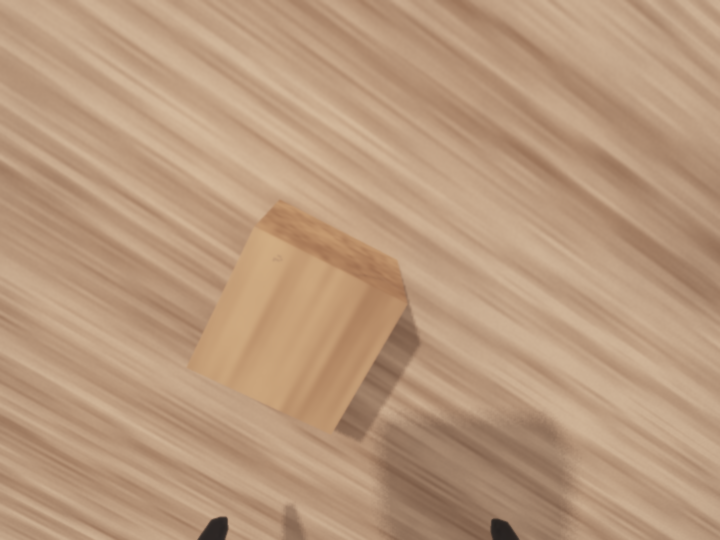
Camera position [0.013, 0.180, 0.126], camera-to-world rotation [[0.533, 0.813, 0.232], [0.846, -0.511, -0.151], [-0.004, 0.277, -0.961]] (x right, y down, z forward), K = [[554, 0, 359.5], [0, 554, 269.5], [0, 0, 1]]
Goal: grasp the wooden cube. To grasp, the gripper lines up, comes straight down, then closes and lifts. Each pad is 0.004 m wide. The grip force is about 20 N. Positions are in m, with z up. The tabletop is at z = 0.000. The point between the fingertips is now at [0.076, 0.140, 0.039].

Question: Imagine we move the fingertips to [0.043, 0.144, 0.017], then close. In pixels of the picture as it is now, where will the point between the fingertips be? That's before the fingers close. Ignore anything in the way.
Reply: [291, 327]

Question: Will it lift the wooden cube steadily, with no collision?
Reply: Yes

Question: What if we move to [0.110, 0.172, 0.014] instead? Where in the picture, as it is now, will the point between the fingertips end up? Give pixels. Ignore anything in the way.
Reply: [551, 489]
